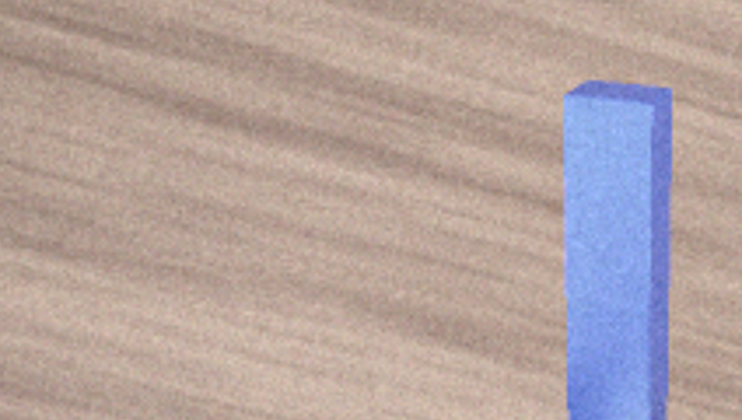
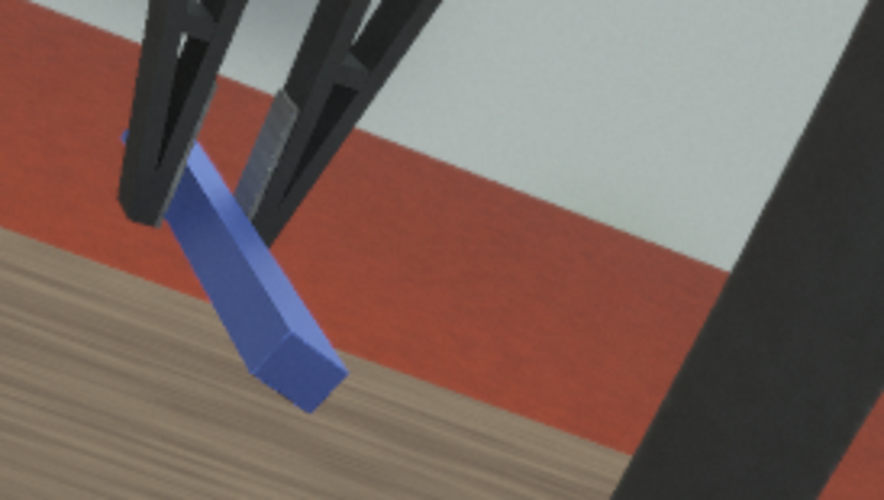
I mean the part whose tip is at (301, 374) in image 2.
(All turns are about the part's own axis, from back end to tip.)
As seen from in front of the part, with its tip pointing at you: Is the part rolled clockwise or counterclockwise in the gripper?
clockwise
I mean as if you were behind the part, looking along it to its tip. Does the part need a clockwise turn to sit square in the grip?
yes
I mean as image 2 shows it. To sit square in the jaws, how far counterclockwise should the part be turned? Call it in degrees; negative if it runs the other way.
21
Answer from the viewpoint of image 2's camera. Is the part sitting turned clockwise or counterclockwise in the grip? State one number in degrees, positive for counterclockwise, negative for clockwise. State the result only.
-21
